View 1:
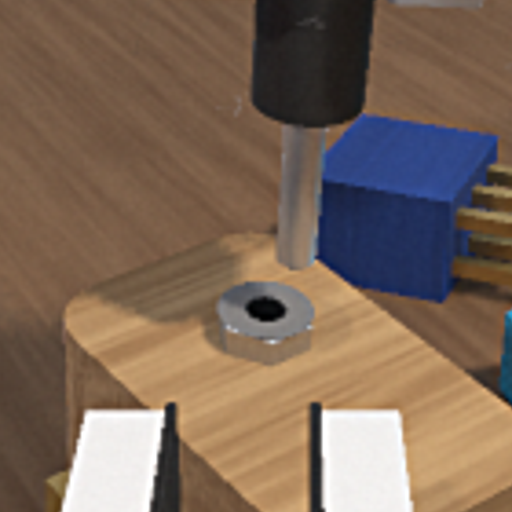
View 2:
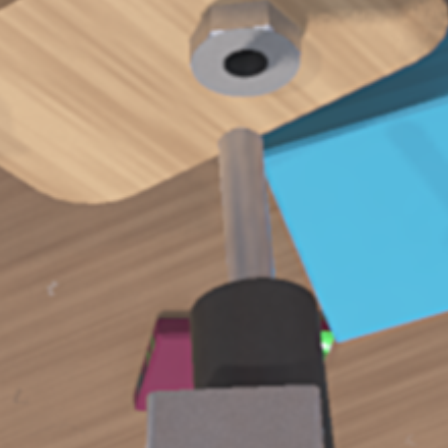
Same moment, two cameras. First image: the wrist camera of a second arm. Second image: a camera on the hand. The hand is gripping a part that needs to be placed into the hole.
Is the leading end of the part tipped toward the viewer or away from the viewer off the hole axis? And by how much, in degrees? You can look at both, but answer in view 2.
Away, 1°

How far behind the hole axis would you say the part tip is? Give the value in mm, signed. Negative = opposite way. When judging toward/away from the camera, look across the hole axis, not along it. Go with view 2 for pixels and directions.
2

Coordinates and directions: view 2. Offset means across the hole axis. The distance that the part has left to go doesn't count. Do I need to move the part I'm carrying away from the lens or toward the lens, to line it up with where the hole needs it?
I need to move it toward the lens.

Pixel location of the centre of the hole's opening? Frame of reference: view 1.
(266, 309)

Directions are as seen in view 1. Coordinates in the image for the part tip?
(294, 263)

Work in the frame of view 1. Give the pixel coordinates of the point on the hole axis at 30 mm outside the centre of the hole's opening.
(287, 42)

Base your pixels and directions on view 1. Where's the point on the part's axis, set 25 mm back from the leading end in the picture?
(313, 28)

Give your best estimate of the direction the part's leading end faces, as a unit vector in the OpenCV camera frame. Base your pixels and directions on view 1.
[-0.06, 0.75, 0.65]

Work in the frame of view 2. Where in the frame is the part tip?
(239, 136)

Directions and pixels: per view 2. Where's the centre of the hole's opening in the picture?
(245, 63)

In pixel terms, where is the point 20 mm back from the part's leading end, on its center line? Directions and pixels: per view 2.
(256, 333)

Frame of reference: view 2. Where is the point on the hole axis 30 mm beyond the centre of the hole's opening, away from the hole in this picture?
(261, 359)

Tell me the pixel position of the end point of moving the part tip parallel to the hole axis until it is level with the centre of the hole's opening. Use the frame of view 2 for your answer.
(237, 80)

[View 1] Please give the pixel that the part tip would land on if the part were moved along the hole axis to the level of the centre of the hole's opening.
(290, 315)

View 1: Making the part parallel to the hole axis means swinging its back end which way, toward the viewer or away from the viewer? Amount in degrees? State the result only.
Toward, 2°

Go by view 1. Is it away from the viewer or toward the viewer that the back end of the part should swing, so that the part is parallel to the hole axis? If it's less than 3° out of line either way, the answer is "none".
none
